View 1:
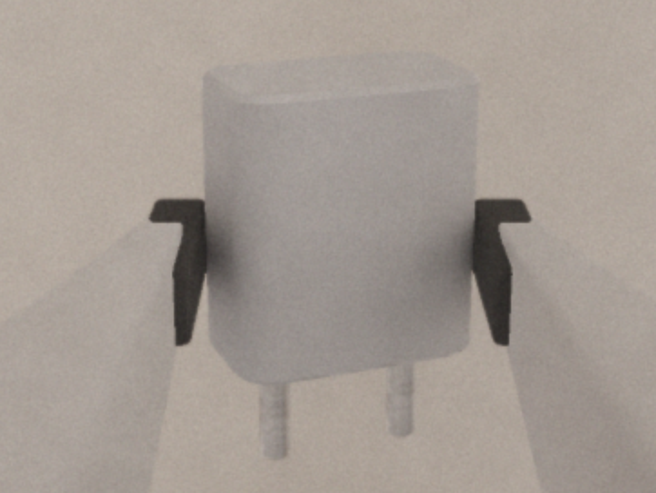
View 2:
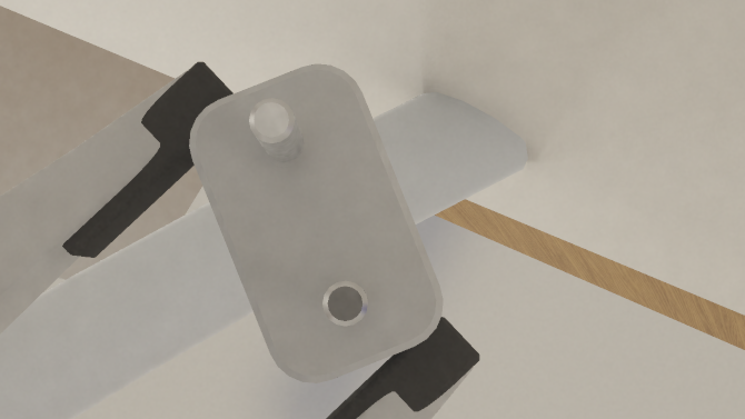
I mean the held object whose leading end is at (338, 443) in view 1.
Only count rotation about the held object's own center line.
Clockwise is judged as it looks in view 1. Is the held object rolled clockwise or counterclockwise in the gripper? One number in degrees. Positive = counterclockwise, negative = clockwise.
21

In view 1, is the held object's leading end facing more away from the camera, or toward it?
away

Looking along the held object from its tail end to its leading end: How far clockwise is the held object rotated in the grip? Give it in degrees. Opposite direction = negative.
-21

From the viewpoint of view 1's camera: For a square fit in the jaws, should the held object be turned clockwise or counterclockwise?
clockwise
